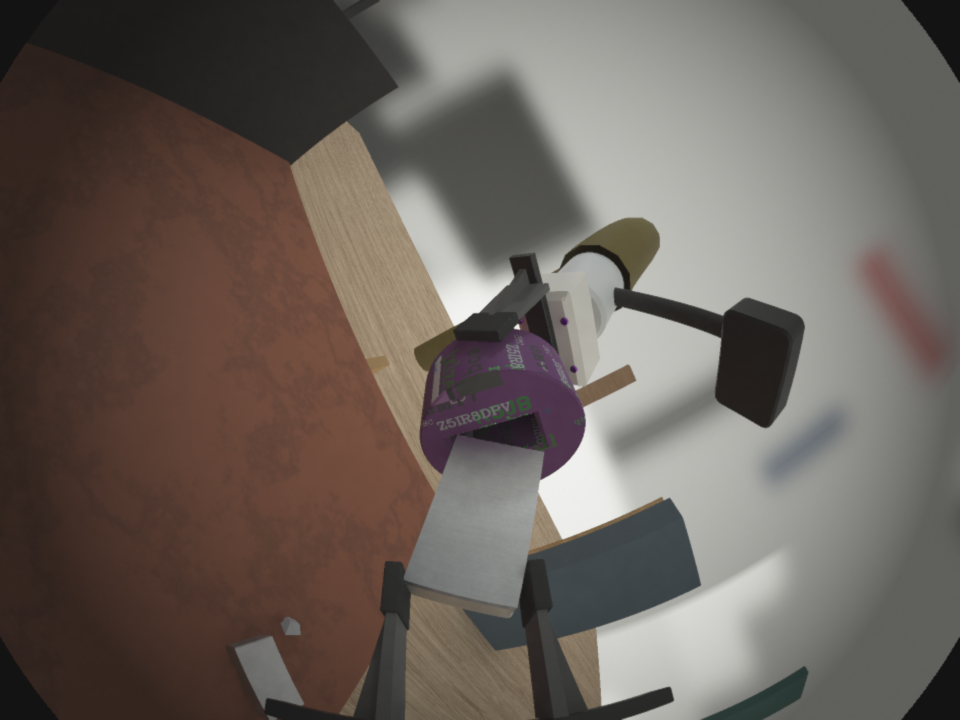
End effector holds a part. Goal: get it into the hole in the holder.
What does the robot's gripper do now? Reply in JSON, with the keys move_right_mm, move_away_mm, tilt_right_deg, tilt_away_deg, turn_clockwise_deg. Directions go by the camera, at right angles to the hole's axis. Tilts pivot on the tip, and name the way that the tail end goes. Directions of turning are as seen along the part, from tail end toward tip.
{"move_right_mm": -0.1, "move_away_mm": -0.6, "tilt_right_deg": 17, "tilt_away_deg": -4, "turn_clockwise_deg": -21}
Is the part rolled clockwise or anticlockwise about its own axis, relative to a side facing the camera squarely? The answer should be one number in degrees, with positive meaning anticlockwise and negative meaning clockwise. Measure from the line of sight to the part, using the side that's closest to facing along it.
+4
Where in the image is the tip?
[499, 454]
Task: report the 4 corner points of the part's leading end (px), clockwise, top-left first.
[459, 435], [542, 451], [535, 472], [460, 457]
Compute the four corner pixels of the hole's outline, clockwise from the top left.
[448, 440], [534, 415], [544, 445], [464, 467]
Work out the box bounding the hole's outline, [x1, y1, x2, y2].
[448, 415, 544, 467]
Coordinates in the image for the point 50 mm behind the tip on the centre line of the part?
[471, 558]
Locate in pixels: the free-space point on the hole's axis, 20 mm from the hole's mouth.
[501, 477]
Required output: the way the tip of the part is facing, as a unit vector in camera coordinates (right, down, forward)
[0.23, -0.59, 0.77]
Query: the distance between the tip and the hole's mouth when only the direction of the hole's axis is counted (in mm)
6.6 mm
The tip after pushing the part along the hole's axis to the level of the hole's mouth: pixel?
[497, 444]
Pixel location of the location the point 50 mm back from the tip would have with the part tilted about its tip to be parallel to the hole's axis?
[511, 556]
